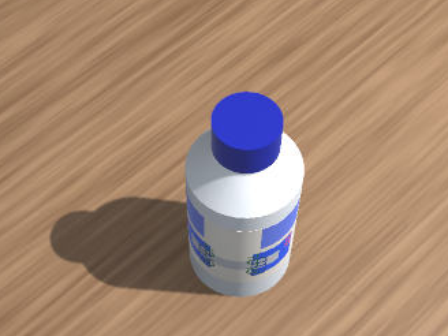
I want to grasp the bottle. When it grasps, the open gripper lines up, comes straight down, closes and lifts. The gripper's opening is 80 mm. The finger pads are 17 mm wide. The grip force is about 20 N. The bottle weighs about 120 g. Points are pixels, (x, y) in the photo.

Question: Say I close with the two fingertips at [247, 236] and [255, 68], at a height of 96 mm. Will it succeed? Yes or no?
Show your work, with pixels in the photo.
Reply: Way in: clear.
The fingers overlap it by 8 mm from their tips.
Width at the pads: 28 mm
Once gripped, the pads press on it head-on.
Weight: about 120 g
Center of mass: [242, 203], 2 mm horizontally from the middle of where it's gripped
The pads can hold that.
Answer: Yes
